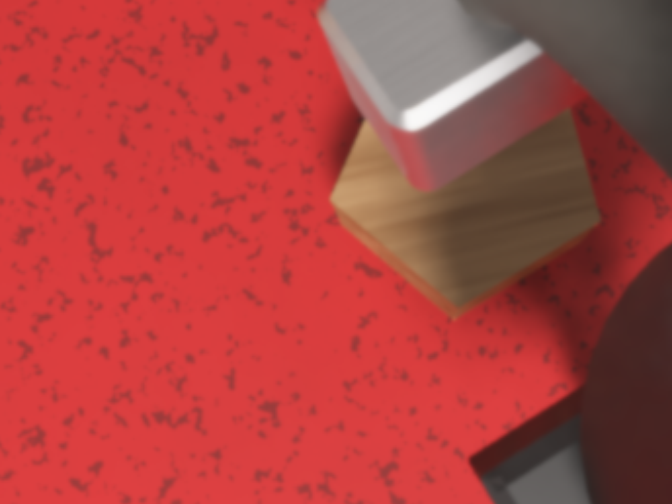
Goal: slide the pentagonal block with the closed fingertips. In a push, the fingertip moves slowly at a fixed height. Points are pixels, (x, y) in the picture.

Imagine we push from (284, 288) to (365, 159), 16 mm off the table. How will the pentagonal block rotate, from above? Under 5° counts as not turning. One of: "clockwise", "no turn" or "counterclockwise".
clockwise

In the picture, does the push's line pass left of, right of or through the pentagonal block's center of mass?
Left of it

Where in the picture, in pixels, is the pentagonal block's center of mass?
(465, 183)

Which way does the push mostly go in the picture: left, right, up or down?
up
